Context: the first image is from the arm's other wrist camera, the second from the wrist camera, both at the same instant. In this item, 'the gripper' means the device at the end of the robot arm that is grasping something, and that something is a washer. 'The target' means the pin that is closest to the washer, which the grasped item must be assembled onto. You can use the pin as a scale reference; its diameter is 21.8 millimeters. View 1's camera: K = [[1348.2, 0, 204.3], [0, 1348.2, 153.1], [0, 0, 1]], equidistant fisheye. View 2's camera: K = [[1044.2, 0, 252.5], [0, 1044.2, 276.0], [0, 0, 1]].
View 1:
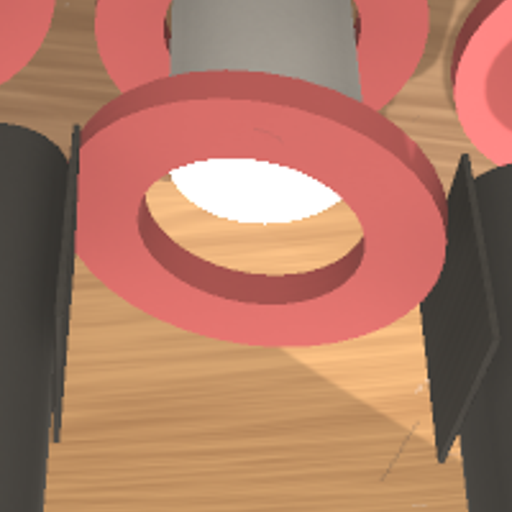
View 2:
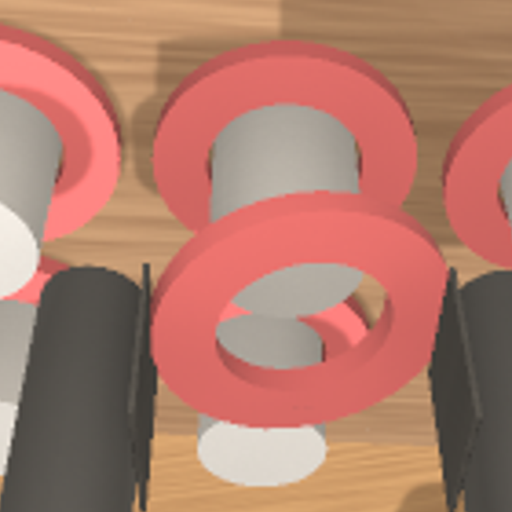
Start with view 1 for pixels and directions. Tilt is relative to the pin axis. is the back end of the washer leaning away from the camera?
yes
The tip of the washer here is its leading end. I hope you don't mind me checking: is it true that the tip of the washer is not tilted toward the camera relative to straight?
No
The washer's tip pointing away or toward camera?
toward
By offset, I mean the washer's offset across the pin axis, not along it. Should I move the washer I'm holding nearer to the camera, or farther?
I should move it farther.
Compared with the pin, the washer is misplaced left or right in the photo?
Left
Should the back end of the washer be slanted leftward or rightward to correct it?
It should be slanted rightward.
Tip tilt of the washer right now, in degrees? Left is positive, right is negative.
-9°
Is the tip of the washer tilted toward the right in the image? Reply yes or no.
yes
